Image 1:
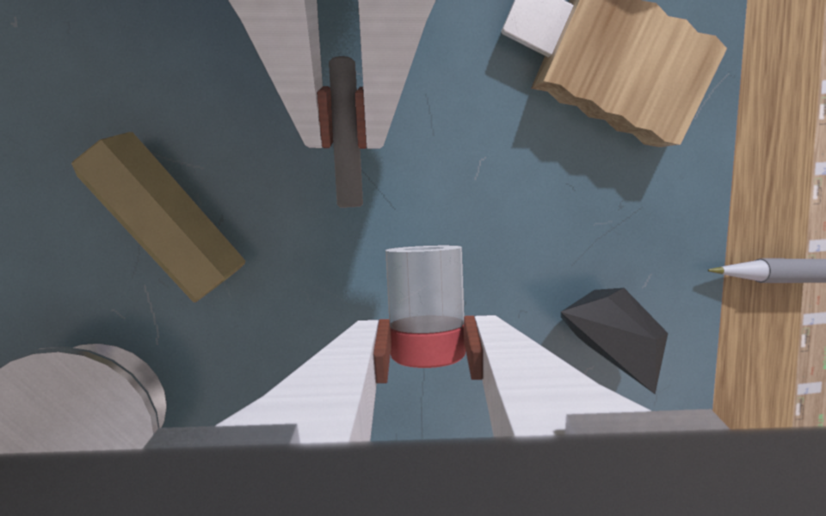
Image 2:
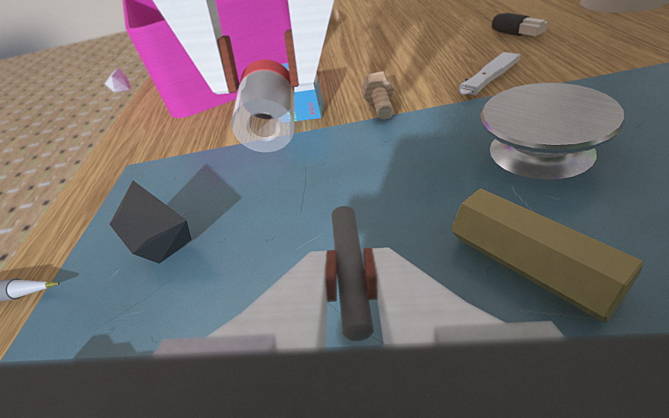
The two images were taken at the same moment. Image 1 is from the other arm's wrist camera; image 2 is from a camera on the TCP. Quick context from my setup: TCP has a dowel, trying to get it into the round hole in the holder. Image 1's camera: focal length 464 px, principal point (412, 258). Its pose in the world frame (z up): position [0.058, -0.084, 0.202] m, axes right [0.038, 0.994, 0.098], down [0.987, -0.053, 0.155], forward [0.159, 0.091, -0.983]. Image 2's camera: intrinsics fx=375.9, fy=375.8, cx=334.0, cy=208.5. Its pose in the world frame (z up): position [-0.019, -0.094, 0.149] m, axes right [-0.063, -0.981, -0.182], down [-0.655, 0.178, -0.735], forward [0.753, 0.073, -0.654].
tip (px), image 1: (350, 207)
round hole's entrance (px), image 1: (423, 248)
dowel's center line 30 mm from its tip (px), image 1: (343, 92)
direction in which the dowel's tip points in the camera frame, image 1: [0.04, 1.00, 0.09]
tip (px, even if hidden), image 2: (342, 212)
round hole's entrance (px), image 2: (263, 127)
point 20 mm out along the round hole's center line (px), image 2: (258, 175)
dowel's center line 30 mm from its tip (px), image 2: (354, 302)
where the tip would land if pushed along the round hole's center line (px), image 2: (339, 189)
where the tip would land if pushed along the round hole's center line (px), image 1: (352, 245)
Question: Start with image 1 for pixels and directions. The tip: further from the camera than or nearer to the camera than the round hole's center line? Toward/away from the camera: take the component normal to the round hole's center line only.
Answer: further
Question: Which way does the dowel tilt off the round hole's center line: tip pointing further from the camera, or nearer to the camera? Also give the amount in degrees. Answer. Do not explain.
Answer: 0°
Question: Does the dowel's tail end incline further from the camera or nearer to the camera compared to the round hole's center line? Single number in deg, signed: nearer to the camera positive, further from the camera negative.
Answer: 0
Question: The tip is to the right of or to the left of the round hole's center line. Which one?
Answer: left
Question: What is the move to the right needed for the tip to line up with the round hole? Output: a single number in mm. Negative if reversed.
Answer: 17.0
